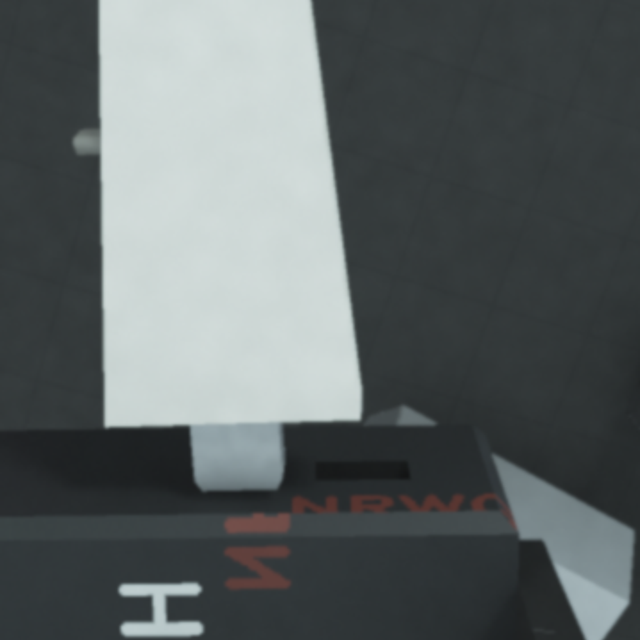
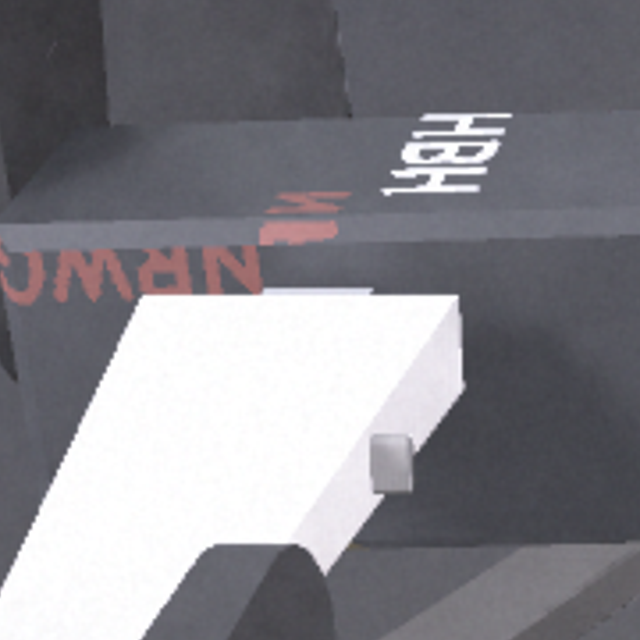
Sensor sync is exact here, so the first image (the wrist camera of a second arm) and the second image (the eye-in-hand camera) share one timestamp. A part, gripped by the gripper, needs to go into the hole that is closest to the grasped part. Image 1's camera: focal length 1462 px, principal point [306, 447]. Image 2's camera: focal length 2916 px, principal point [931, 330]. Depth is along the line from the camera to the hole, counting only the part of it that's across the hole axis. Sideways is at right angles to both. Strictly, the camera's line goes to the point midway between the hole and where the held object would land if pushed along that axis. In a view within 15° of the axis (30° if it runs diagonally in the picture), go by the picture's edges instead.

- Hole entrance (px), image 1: [362, 470]
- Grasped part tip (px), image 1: [241, 481]
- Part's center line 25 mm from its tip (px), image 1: [211, 71]
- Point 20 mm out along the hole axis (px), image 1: [361, 159]
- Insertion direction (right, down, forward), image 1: [0.02, 0.95, 0.33]
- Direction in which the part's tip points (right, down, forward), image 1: [0.05, 0.91, 0.41]
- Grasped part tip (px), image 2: [323, 310]
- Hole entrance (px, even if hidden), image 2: [188, 382]
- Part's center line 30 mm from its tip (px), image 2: [183, 540]
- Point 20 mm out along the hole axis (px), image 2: [75, 566]
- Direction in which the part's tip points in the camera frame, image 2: [-0.01, -0.32, 0.95]
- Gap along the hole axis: 0.1 cm
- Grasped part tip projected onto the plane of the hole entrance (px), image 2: [327, 304]
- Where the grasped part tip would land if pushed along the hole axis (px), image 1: [241, 494]
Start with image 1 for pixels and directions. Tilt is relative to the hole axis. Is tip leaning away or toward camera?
away
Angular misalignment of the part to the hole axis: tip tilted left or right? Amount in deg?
Right, 2°
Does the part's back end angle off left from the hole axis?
Yes
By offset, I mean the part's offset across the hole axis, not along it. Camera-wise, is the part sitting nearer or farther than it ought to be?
nearer
